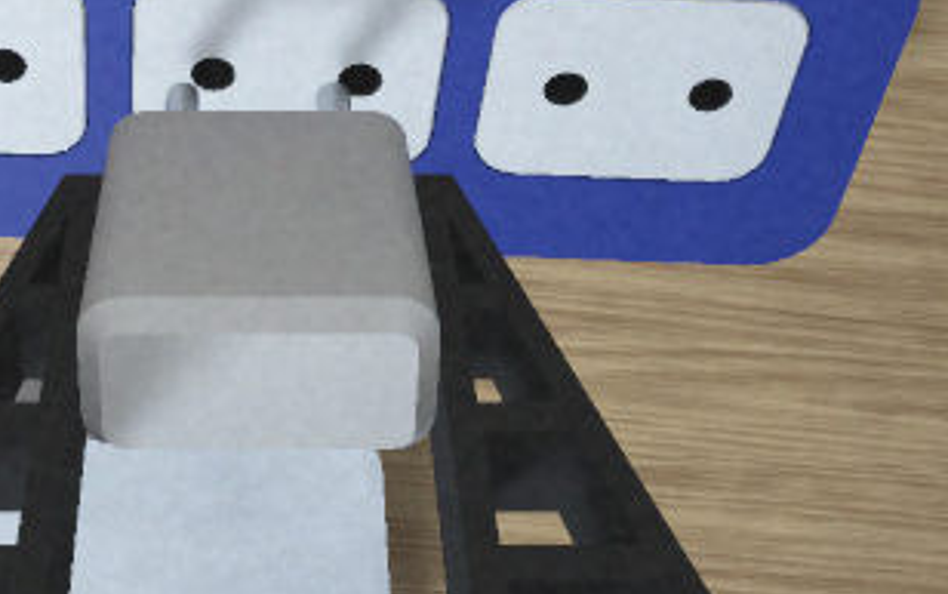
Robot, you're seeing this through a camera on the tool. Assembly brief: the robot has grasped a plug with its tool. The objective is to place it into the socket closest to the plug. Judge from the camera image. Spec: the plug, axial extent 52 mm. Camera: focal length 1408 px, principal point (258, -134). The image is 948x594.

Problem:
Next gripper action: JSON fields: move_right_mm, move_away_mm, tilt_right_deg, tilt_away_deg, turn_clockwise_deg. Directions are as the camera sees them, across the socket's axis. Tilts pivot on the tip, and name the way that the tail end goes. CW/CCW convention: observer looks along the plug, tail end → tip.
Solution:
{"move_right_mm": 3.8, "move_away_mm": 0.0, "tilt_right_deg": 0, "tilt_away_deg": 11, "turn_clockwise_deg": 3}
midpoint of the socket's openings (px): (286, 77)
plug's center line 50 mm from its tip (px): (258, 373)
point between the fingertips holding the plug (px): (258, 205)
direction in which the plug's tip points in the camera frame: [0.00, -0.38, 0.93]
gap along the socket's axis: 0.31 cm
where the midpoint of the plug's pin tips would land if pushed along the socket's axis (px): (257, 78)
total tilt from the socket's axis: 11°
